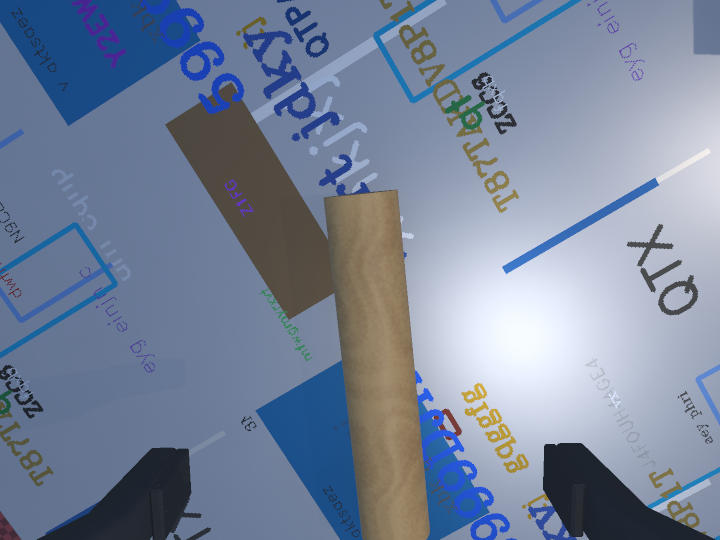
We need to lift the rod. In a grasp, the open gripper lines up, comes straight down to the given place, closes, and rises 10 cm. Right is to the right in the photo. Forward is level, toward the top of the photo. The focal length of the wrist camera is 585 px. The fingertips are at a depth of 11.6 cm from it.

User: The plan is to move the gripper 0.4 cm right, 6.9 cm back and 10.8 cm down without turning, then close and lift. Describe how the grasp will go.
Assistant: It's held firmly, and lifts cleanly.

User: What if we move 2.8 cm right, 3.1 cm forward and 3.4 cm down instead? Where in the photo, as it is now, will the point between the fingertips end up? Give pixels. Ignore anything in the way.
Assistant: [476, 286]

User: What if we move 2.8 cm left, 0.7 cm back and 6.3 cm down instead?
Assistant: [274, 390]
